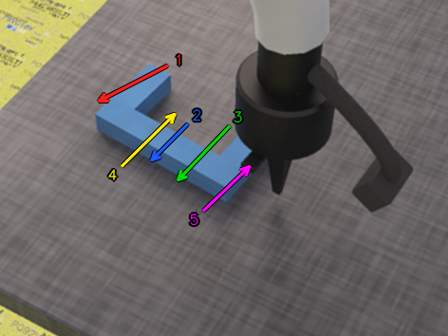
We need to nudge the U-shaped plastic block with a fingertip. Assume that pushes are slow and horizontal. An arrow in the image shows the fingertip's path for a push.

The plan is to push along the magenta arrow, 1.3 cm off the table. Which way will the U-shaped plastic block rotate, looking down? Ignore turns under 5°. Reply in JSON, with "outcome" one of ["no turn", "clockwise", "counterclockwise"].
{"outcome": "counterclockwise"}
